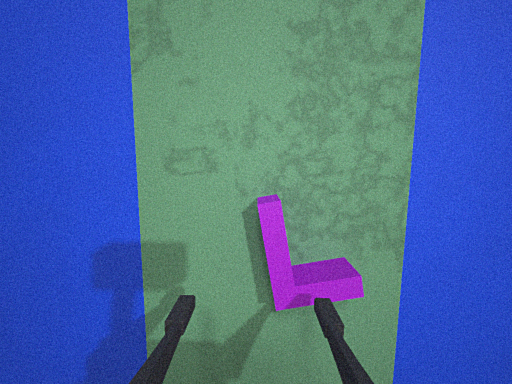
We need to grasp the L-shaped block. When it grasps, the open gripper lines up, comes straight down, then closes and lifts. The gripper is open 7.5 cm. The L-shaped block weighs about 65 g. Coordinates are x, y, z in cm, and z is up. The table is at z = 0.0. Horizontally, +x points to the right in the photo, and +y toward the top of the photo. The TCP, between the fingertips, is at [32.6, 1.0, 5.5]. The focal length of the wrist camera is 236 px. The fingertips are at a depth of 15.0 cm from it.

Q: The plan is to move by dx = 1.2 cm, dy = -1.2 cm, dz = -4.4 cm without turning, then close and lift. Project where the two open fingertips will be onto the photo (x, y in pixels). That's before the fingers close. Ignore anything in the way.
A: [224, 284] and [315, 286]

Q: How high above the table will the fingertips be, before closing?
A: 1.1 cm

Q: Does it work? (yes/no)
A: no
